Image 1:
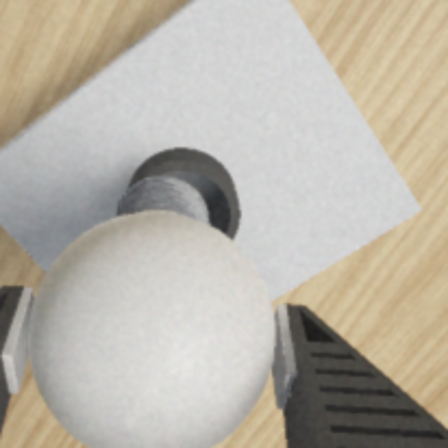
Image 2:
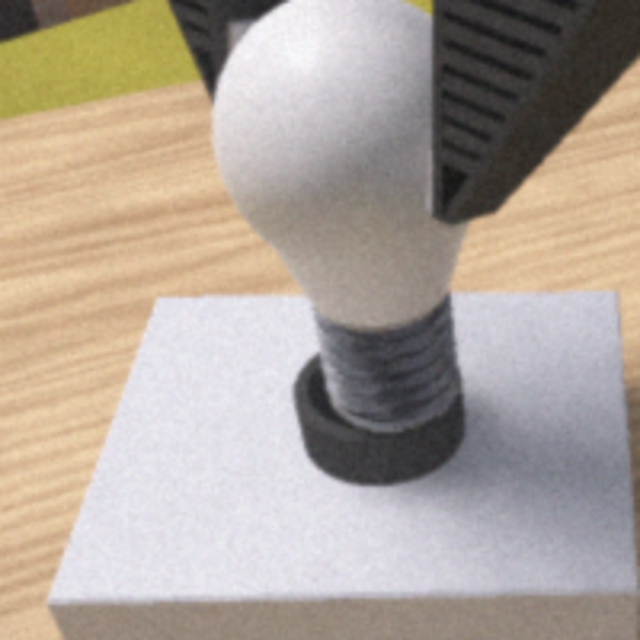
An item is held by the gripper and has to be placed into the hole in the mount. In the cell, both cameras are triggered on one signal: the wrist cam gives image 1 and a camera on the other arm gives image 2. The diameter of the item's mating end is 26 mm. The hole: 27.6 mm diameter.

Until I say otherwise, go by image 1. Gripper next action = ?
Move the item 5.3 mm to the right. Then slide it straight in.
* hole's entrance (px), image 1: x=181, y=216
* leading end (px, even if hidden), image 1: x=162, y=216
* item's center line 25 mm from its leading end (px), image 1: x=159, y=258
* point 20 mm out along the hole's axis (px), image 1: x=181, y=248
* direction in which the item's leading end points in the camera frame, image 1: [0.00, -0.37, 0.93]
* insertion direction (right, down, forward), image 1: [0.00, -0.37, 0.93]
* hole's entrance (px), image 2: x=377, y=382
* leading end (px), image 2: x=395, y=390
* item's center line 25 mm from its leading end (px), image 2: x=379, y=286
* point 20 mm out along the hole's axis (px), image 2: x=364, y=301
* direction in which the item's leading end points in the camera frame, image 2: [0.00, 0.69, 0.72]
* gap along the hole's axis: 1.1 mm
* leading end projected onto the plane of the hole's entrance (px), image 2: x=395, y=394
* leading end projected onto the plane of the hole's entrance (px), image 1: x=162, y=215
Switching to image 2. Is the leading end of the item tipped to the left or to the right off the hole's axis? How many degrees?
0°
